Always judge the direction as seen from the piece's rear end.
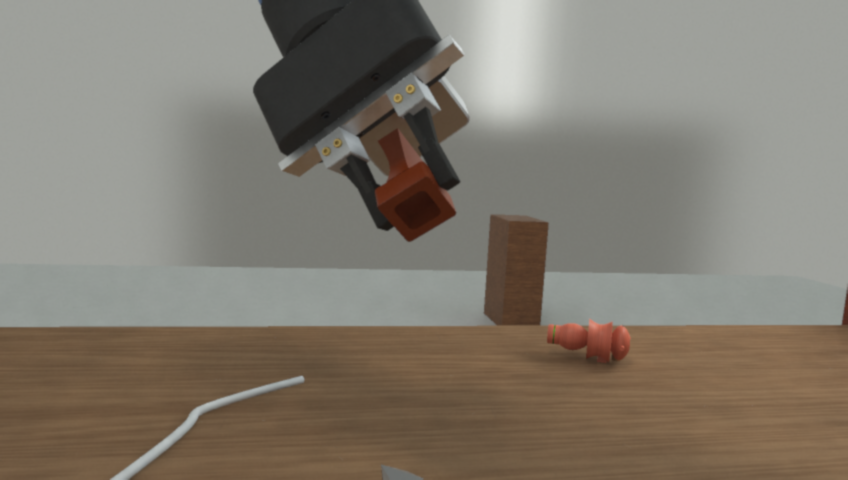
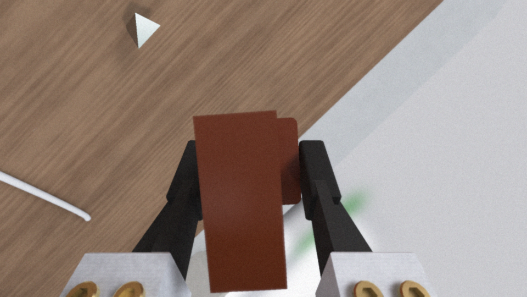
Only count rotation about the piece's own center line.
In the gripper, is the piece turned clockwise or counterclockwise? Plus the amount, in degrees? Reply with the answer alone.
Counterclockwise, 4°

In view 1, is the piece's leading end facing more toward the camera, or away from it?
Toward
